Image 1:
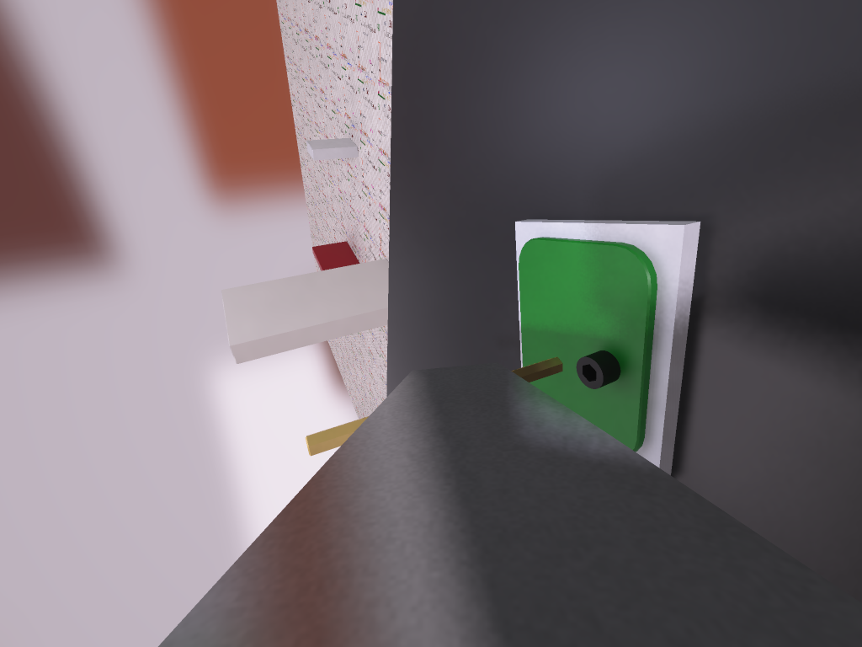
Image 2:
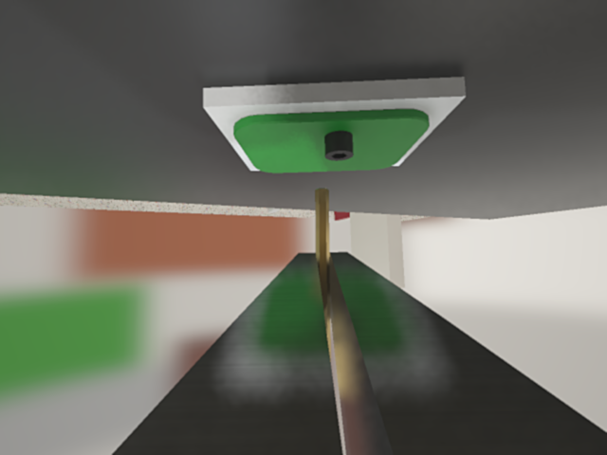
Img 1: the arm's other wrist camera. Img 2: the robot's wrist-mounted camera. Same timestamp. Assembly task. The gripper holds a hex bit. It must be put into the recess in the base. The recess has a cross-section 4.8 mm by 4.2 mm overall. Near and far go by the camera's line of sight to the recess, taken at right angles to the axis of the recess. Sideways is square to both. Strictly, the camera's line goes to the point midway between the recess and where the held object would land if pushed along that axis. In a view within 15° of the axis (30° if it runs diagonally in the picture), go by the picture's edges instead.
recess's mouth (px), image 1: (589, 373)
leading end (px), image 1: (558, 364)
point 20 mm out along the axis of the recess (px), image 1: (524, 399)
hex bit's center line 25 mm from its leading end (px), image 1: (463, 395)
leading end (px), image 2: (321, 189)
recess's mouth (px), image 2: (339, 156)
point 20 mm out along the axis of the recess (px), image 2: (341, 224)
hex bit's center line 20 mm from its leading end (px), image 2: (322, 258)
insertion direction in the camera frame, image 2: [-0.02, -0.99, 0.10]
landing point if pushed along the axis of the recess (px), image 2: (321, 157)
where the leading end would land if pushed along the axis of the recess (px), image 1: (588, 352)
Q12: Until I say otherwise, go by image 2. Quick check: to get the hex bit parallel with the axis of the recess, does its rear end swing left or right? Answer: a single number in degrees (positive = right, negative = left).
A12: 1
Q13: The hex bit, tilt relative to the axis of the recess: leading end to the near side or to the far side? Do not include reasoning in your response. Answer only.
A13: near side
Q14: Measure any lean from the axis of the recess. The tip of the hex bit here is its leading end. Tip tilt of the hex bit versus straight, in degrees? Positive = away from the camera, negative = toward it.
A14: -2°
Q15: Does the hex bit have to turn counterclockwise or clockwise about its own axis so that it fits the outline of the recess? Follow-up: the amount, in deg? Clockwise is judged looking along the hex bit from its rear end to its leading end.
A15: 1° counterclockwise
